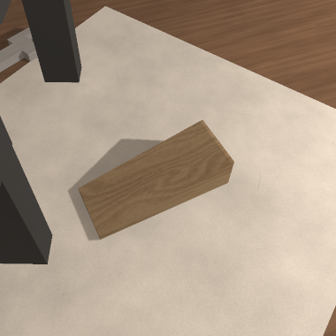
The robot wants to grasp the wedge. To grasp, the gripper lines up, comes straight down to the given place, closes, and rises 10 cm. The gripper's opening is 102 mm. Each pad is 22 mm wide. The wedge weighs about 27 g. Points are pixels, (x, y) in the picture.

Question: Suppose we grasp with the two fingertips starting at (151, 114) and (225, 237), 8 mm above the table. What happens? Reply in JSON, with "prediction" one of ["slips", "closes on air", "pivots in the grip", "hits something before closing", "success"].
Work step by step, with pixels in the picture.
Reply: Way in: clear.
The fingers overlap it by 14 mm from their tips.
Width at the pads: 36 mm
Once gripped, the pads press on it head-on.
Weight: about 27 g
Center of mass: (170, 173), 10 mm horizontally from the middle of where it's gripped
The pads can hold that.
Answer: {"prediction": "success"}
